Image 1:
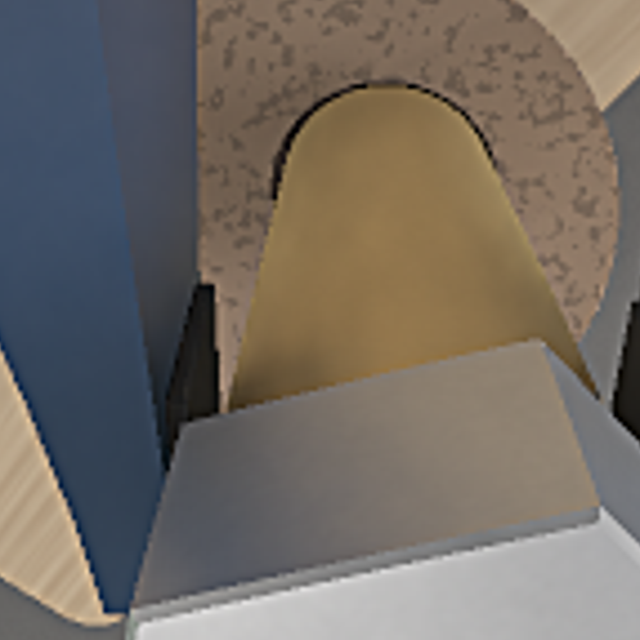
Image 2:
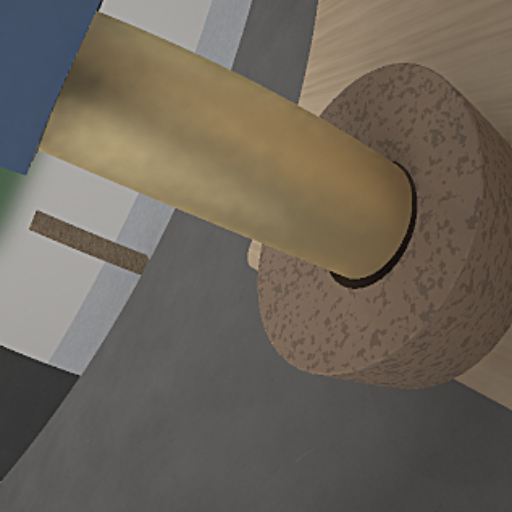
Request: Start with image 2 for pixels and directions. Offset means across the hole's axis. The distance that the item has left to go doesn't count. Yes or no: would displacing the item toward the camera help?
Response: No
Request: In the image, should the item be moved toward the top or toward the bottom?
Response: Bottom
